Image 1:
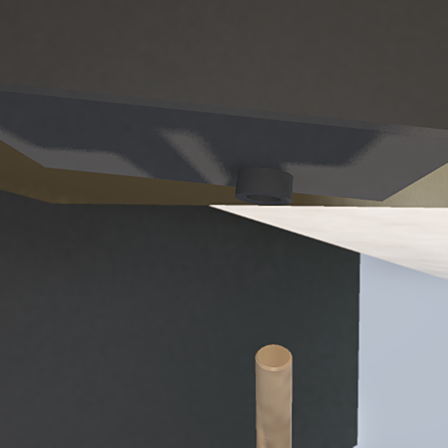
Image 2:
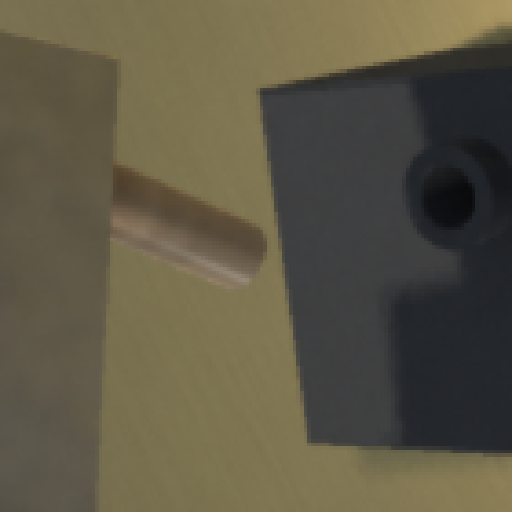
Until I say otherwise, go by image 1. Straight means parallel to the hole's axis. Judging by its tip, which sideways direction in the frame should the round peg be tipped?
Right
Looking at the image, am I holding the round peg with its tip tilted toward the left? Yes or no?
Yes
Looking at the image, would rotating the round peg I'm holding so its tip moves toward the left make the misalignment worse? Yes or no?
Yes
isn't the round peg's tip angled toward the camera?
yes
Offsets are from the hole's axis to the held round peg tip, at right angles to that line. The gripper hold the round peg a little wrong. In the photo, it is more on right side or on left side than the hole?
Right side
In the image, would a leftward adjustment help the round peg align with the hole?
Yes
